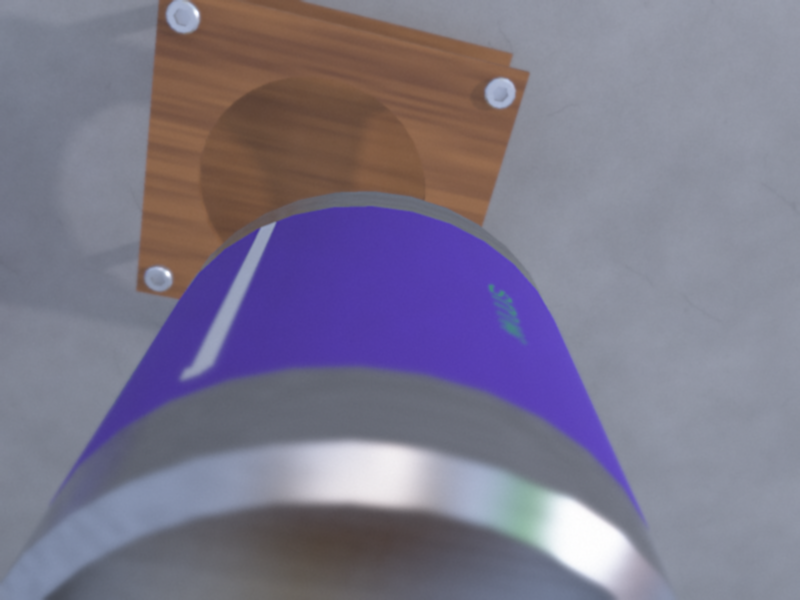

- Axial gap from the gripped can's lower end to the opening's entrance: 88.7 mm
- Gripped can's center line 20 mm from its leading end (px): (359, 471)

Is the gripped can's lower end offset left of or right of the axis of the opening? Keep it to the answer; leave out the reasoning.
Right

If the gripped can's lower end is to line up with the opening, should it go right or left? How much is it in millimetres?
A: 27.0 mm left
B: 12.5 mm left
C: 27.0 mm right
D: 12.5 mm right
B
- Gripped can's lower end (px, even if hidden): (365, 369)
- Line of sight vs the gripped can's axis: 30°
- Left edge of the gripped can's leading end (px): (192, 344)
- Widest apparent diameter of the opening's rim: 228 px
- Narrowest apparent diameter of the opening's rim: 212 px
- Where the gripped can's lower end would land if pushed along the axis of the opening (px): (371, 156)
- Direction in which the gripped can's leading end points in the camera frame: [-0.01, -0.42, 0.91]

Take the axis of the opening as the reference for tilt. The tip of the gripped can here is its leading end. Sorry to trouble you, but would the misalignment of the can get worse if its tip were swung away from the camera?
Yes

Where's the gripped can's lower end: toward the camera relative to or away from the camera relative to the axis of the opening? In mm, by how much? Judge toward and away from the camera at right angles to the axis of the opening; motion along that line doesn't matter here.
11.0 mm toward

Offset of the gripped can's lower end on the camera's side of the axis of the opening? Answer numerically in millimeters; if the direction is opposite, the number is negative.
+11.0
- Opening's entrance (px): (312, 192)
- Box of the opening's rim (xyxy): [198, 77, 424, 291]
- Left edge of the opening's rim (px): (198, 174)
